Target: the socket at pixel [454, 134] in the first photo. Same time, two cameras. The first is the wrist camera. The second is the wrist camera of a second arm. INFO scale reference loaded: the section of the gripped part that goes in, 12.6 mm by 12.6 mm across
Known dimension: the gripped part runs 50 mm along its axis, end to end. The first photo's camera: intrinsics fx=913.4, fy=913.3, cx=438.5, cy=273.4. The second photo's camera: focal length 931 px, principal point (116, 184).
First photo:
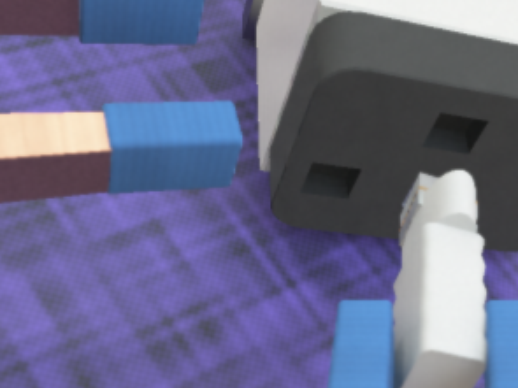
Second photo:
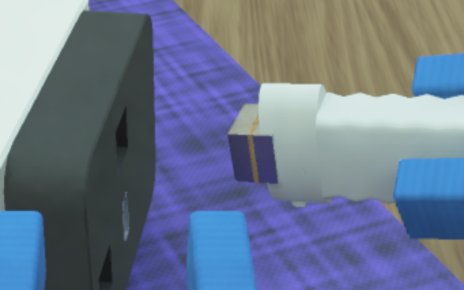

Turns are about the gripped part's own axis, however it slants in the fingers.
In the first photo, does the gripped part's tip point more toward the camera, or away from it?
away
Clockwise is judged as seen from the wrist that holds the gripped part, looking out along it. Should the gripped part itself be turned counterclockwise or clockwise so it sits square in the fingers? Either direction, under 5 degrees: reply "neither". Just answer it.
counterclockwise
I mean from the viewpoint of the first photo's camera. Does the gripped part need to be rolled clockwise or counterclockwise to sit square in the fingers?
counterclockwise
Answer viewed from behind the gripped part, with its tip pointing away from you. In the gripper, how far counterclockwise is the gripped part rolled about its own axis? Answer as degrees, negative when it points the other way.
-20
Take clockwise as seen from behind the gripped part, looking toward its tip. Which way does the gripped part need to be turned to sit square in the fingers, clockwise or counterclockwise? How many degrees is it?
20 degrees counterclockwise
